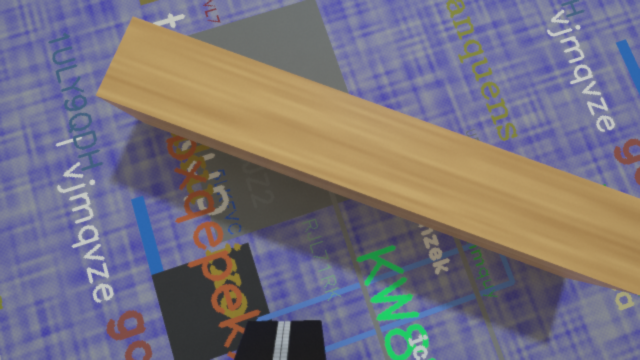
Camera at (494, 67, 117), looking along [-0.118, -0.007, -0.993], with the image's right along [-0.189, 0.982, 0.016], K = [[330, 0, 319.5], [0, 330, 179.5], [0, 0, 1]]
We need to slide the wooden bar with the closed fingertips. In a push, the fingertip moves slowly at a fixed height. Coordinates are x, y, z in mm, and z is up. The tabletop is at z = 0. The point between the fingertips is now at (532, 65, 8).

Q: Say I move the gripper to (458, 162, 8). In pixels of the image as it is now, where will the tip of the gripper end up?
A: (610, 167)

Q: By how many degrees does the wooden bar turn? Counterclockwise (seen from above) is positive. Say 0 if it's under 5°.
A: 22
